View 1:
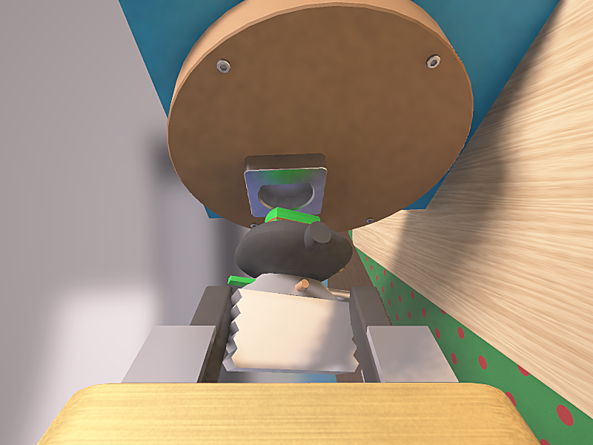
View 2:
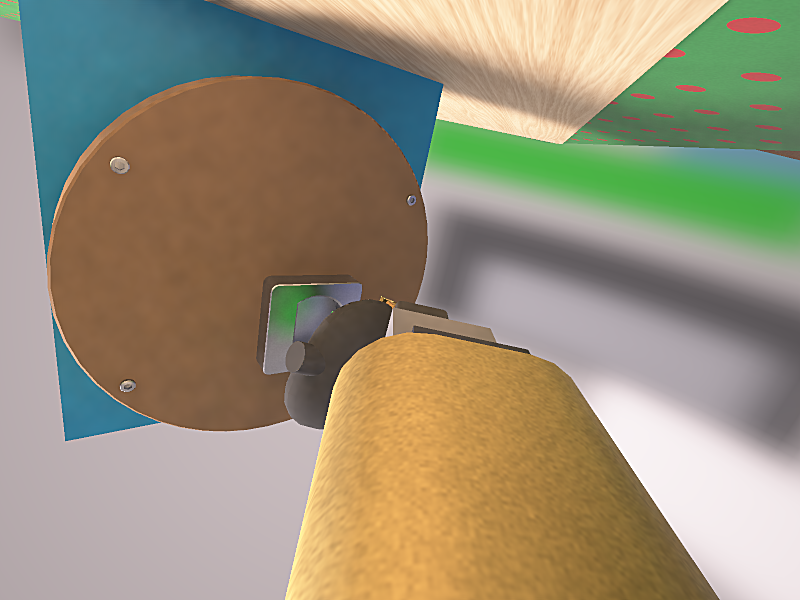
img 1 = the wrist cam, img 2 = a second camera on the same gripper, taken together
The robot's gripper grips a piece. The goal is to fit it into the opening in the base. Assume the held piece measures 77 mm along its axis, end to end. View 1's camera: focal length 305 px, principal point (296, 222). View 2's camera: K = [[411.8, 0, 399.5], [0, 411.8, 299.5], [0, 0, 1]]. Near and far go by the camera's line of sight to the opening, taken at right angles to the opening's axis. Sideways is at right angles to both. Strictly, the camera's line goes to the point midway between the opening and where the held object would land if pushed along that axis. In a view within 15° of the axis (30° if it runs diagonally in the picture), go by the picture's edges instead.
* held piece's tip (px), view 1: (292, 219)
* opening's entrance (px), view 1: (286, 195)
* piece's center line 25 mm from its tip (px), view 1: (292, 260)
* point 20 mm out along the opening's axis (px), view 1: (288, 223)
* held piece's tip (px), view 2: (333, 339)
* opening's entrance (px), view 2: (314, 328)
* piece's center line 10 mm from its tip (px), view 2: (344, 351)
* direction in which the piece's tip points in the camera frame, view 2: [-0.57, -0.46, 0.68]
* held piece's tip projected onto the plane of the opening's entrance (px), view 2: (317, 322)
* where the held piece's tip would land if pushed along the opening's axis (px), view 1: (291, 196)

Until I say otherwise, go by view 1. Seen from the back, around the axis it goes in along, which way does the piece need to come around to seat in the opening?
Counterclockwise

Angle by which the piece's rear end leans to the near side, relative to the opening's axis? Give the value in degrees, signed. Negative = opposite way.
-2

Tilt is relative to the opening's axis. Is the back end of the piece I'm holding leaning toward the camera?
No.

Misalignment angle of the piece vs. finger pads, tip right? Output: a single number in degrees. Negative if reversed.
0

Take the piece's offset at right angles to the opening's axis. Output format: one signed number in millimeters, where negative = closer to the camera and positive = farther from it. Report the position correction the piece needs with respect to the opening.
-1.2

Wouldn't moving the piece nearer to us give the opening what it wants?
Yes

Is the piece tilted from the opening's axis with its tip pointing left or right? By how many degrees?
3 degrees right

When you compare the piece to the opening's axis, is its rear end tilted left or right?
left
